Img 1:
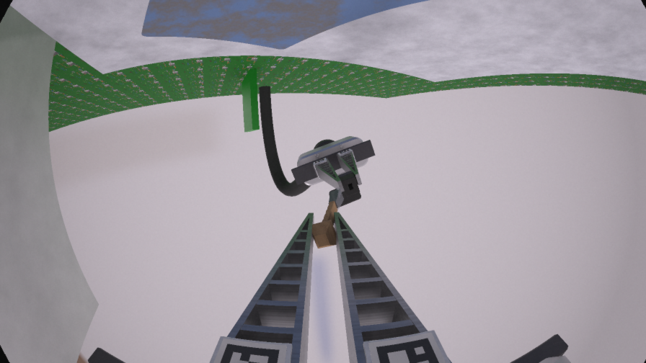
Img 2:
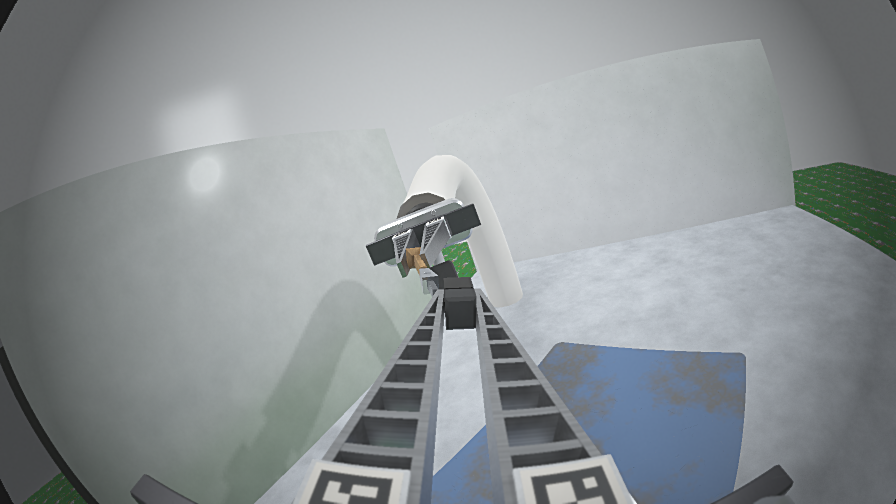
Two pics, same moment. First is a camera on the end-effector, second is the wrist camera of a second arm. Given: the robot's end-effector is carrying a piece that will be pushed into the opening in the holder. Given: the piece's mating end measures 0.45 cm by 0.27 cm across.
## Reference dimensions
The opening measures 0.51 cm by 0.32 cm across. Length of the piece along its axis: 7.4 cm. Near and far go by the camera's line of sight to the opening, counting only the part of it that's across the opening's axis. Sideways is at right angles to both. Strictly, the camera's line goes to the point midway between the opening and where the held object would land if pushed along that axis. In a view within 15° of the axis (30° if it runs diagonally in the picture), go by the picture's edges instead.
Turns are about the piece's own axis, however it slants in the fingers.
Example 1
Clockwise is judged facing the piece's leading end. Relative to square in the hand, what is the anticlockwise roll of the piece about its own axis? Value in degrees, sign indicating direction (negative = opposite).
-19
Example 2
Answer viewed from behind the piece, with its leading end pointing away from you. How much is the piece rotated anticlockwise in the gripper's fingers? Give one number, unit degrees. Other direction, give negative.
19
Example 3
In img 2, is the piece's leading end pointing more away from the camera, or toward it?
toward
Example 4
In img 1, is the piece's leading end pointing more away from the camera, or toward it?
away
